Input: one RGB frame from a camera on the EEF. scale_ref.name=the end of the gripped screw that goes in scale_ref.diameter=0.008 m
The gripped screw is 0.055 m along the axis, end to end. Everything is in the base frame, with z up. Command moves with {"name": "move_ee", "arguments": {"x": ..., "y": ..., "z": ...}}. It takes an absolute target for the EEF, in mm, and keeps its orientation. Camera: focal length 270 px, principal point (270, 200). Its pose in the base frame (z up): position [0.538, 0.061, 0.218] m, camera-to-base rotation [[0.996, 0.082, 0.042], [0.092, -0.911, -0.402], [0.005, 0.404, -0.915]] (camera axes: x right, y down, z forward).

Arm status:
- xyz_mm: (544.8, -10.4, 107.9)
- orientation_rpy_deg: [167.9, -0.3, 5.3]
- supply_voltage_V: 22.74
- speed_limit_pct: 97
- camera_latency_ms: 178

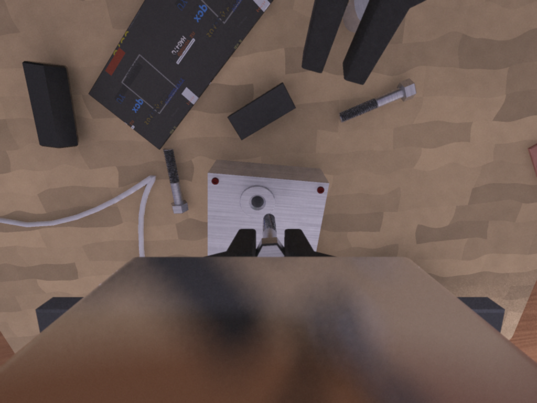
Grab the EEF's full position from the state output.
(544.8, -10.4, 107.9)
